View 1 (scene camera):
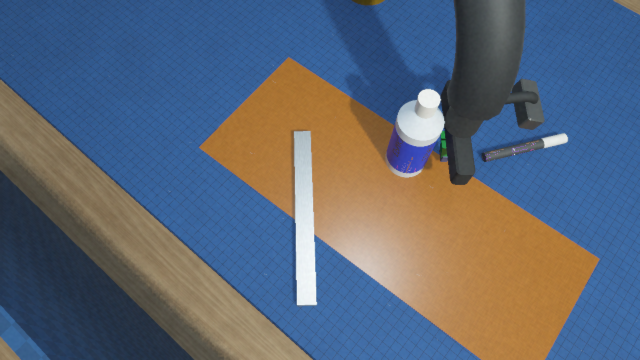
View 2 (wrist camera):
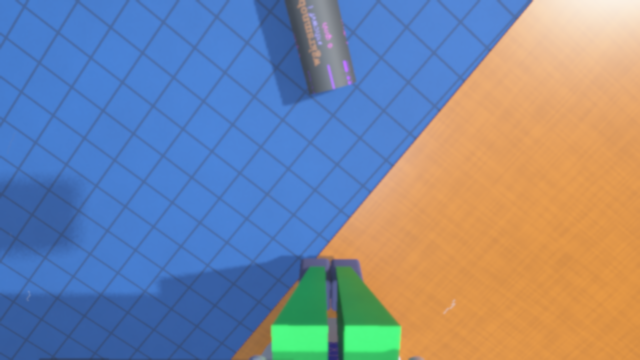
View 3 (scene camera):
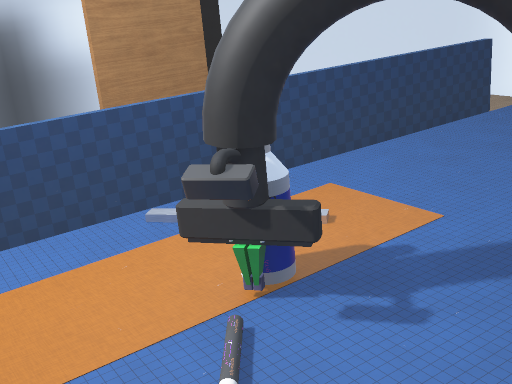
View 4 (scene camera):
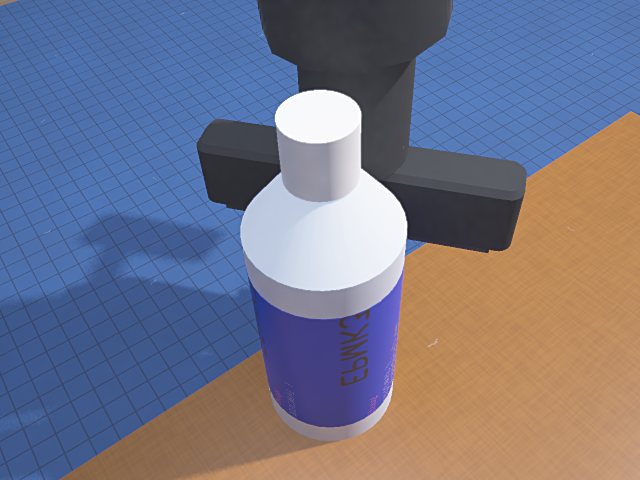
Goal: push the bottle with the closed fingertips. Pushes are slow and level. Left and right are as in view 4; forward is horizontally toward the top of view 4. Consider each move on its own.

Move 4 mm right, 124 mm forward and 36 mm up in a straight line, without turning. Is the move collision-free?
Yes

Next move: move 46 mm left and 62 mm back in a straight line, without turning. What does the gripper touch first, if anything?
The bottle

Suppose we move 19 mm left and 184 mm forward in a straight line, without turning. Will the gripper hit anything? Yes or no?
No

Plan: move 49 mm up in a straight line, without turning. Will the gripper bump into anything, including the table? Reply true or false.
false
